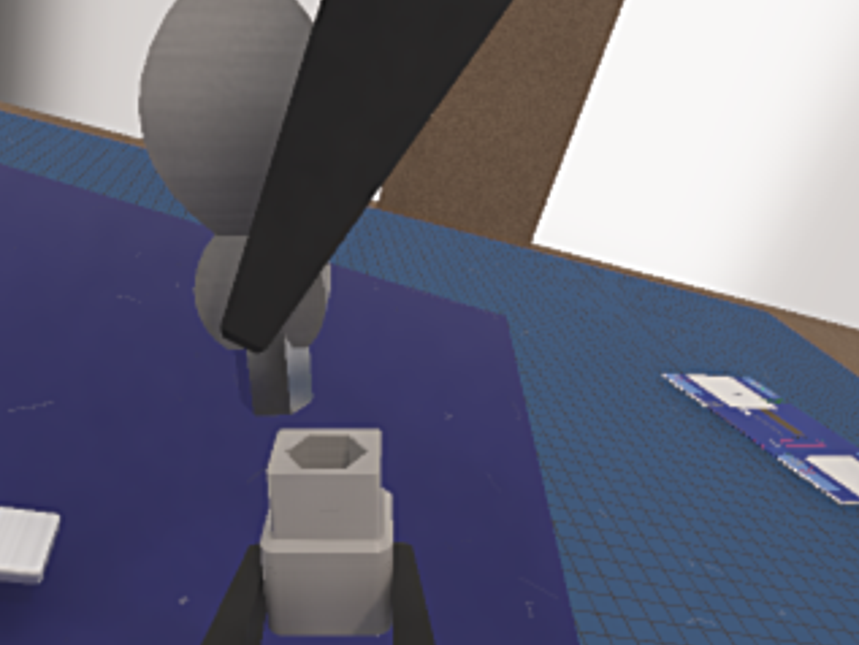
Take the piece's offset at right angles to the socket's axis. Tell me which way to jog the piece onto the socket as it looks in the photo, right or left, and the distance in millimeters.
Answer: Right, 5.8 millimeters
